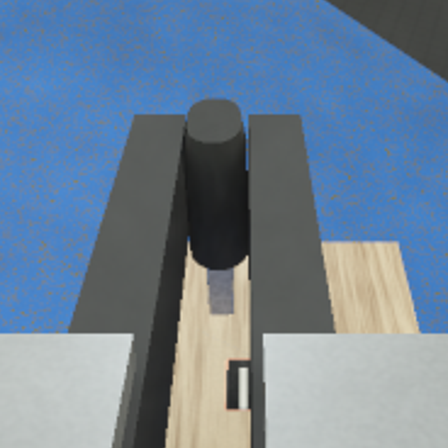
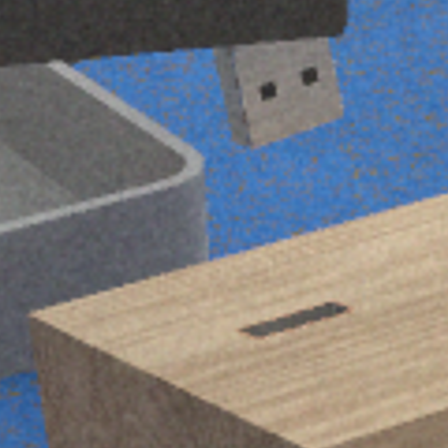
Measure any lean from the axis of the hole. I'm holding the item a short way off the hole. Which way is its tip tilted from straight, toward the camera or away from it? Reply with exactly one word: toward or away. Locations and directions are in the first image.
away

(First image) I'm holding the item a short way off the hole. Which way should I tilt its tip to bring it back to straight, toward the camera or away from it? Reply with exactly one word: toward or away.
toward

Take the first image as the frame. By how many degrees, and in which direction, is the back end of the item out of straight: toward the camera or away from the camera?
4.5°, toward the camera

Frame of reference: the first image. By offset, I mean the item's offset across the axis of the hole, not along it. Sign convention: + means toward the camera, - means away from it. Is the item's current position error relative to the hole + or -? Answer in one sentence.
The error is -.

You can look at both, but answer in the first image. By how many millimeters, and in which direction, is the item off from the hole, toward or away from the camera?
4 mm away from the camera

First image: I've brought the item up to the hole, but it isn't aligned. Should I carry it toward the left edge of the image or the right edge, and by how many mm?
The right edge, 3 mm

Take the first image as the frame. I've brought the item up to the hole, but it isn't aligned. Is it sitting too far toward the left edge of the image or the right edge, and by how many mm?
The left edge, 3 mm

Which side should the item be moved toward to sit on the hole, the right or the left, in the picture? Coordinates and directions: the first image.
right
